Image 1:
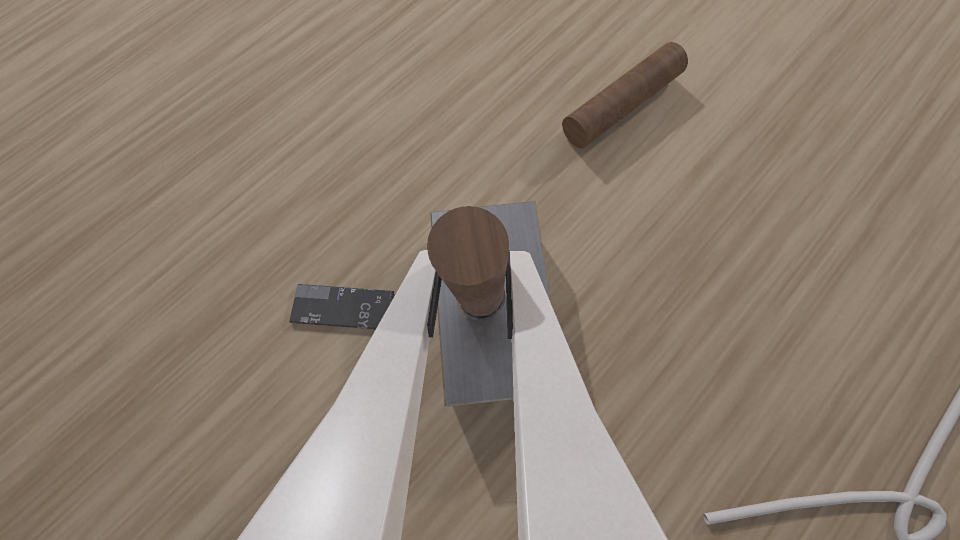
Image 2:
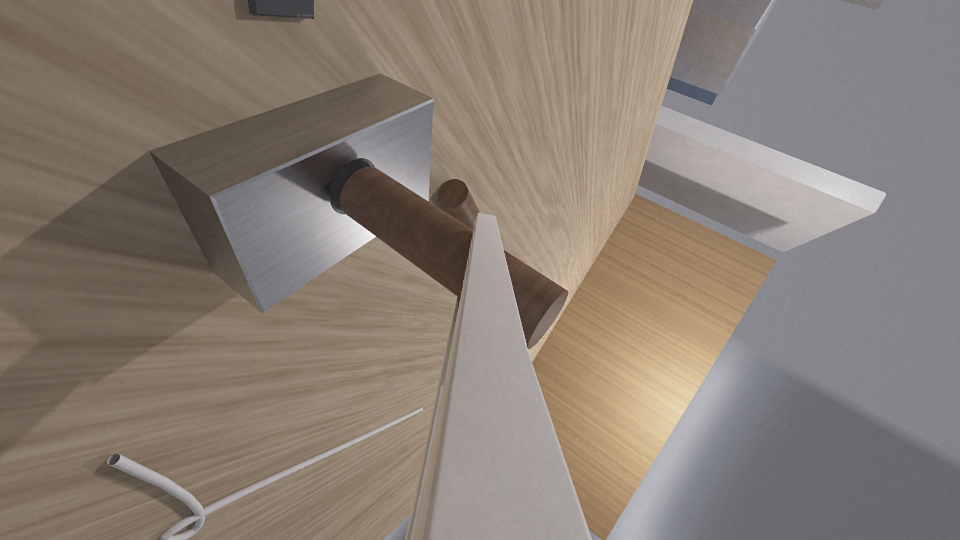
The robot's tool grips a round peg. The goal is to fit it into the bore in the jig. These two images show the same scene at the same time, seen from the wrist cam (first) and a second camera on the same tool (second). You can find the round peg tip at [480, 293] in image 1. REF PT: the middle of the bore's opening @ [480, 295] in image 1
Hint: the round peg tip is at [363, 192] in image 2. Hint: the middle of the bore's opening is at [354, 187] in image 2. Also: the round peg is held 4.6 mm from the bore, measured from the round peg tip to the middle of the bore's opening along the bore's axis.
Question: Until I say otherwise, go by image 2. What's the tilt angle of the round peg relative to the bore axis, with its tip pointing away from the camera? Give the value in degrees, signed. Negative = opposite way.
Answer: +3
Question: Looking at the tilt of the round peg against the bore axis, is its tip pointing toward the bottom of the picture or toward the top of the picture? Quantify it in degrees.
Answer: 2° up
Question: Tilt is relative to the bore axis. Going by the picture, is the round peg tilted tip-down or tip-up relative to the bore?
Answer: tip-up
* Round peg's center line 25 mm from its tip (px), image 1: [477, 283]
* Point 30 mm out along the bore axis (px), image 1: [478, 278]
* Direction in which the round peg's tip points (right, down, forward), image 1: [0.04, 0.22, 0.97]
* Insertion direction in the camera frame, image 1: [0.03, 0.29, 0.96]
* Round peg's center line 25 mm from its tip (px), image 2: [413, 227]
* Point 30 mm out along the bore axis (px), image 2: [417, 226]
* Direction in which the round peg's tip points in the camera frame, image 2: [-0.77, -0.52, 0.37]
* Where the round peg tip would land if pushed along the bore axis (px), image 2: [354, 187]
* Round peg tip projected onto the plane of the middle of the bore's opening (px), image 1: [480, 295]
